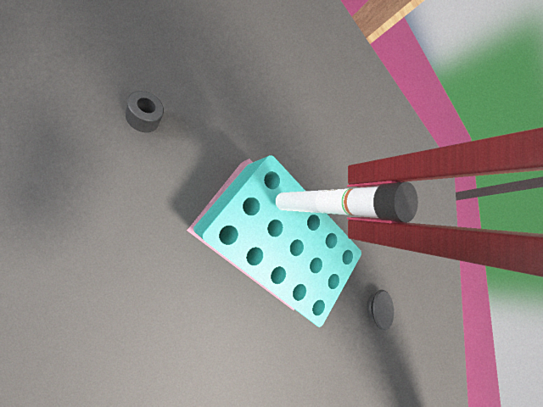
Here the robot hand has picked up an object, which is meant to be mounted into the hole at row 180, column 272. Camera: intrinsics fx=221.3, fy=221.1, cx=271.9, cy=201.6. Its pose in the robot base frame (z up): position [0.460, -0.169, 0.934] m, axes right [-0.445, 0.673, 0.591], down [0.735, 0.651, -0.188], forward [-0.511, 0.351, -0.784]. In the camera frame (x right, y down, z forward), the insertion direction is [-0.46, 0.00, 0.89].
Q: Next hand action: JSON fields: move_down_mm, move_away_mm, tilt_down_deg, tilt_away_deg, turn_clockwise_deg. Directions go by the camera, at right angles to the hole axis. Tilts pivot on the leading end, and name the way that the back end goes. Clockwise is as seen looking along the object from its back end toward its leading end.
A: {"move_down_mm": -18.0, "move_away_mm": -4.5, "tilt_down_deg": 0, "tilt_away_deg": -1, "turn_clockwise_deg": 0}

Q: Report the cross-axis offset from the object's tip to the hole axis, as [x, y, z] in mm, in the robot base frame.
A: [-8.9, -16.2, 2.3]

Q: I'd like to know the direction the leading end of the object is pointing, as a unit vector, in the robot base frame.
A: [-0.24, -0.02, -0.97]

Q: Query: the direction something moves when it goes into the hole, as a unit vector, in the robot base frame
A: [-0.25, 0.00, -0.97]

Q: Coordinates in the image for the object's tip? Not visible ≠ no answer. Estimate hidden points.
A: (282, 201)

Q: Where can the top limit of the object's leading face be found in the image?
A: (281, 193)

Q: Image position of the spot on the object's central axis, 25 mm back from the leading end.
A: (300, 201)

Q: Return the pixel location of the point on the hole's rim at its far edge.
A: (280, 179)

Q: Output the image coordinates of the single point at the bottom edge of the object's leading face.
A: (283, 209)

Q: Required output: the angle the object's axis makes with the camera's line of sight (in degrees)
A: 32

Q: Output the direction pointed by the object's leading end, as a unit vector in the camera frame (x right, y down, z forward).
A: [-0.48, -0.01, 0.88]

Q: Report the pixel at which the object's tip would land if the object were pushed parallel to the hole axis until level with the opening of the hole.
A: (278, 201)

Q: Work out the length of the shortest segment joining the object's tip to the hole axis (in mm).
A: 18.6
